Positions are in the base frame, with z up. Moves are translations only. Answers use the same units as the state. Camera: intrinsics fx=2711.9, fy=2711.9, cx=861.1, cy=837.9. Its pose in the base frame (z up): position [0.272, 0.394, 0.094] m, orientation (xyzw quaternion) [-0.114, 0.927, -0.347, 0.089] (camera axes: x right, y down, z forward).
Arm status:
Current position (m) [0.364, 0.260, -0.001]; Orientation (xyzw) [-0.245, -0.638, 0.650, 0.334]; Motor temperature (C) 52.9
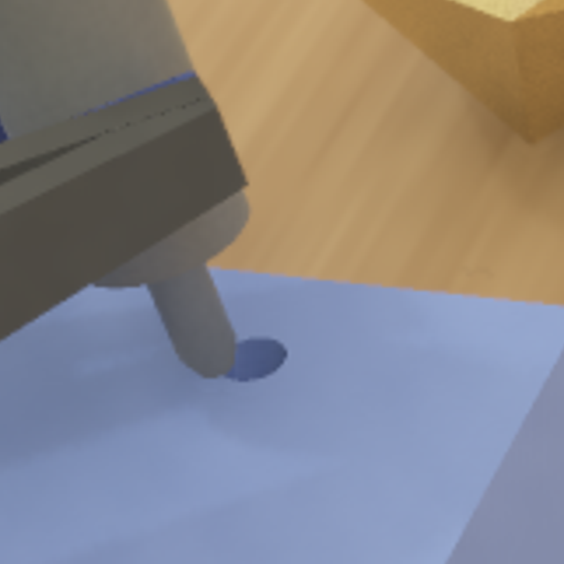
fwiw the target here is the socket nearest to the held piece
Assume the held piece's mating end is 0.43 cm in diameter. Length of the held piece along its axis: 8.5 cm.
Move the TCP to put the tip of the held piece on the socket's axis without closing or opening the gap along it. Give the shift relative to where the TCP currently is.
[-0.002, -0.002, 0.000]
